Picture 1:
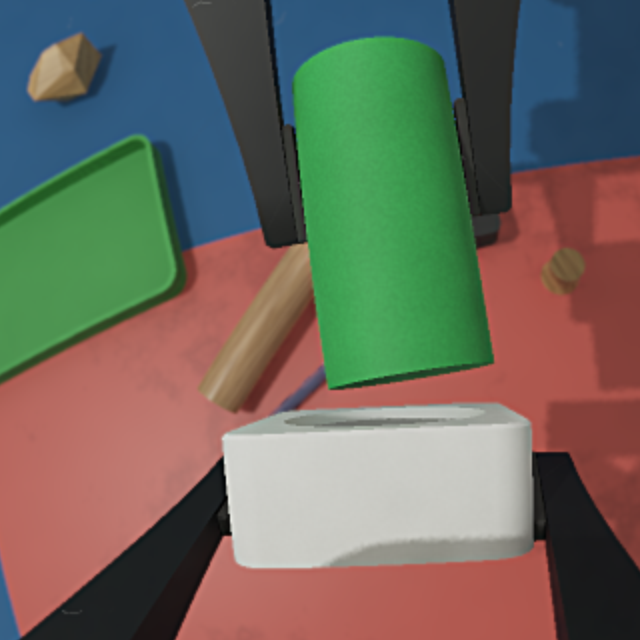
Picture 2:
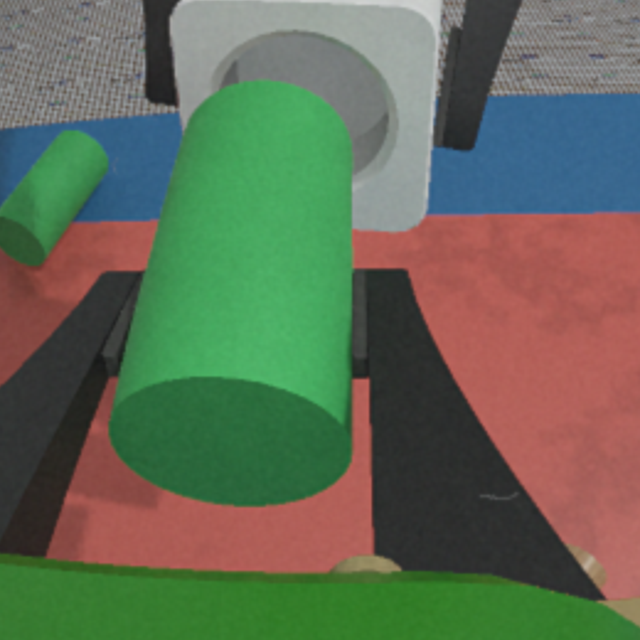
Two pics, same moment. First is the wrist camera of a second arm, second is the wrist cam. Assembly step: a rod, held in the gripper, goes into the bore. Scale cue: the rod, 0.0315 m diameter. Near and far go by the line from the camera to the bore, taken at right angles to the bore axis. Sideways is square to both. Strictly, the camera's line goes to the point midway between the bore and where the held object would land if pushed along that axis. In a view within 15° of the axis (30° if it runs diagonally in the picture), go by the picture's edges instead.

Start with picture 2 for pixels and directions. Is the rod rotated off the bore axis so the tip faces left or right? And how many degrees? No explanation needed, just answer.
Left, 8°
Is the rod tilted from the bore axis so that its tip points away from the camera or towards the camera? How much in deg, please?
Towards, 1°
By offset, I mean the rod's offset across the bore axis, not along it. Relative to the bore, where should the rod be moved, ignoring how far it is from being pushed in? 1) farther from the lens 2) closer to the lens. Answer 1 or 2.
2
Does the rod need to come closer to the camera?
Yes.
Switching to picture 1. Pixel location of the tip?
[411, 376]
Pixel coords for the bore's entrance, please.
[385, 415]
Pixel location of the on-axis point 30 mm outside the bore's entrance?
[379, 251]
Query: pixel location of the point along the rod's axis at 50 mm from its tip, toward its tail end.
[375, 130]
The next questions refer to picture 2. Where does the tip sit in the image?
[266, 153]
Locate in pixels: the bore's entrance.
[299, 120]
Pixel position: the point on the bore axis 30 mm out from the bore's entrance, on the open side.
[266, 217]
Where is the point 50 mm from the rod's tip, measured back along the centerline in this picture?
[238, 373]
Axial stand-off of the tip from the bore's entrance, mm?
6.8 mm
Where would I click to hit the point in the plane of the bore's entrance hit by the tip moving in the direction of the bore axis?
[274, 134]
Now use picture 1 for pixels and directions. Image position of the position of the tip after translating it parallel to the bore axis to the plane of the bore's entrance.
[413, 412]
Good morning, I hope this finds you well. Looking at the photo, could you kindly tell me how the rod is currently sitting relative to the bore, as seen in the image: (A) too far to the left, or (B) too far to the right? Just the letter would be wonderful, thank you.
B
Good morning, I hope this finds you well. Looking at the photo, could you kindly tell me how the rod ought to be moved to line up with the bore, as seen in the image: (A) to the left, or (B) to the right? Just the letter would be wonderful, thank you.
A
